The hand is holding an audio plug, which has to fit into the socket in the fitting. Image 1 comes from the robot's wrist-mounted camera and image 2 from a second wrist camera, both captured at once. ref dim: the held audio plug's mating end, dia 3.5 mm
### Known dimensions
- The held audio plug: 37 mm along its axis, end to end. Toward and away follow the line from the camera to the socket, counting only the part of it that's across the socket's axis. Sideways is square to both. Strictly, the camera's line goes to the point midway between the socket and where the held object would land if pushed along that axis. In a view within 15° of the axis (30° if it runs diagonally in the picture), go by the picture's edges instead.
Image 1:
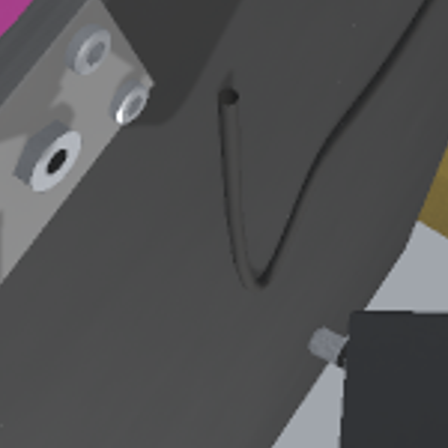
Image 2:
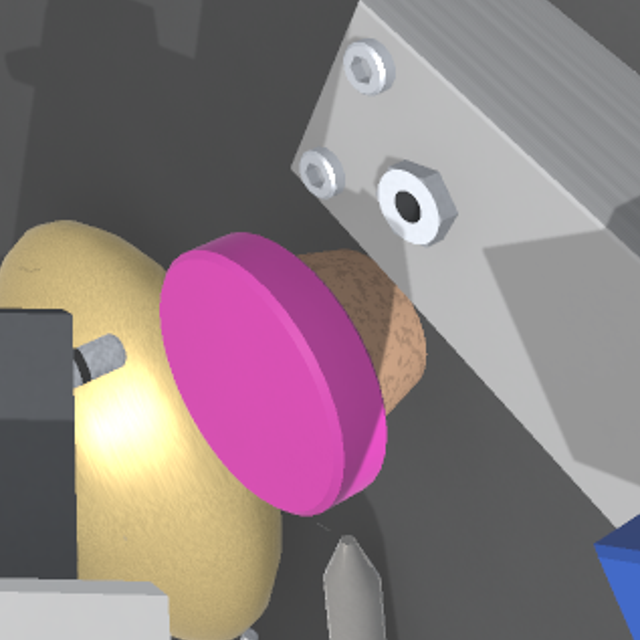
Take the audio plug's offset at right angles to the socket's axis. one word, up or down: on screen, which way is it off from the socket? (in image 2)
down
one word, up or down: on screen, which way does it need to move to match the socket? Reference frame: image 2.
up
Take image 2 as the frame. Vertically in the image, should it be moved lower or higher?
Higher
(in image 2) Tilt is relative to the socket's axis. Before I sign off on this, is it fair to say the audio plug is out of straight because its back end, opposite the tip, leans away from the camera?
Yes
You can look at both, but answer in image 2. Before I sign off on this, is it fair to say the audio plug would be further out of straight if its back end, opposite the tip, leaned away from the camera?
Yes
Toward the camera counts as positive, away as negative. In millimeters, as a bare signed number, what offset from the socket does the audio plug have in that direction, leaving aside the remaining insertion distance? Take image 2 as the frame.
2
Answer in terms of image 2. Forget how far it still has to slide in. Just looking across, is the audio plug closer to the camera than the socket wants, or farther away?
closer
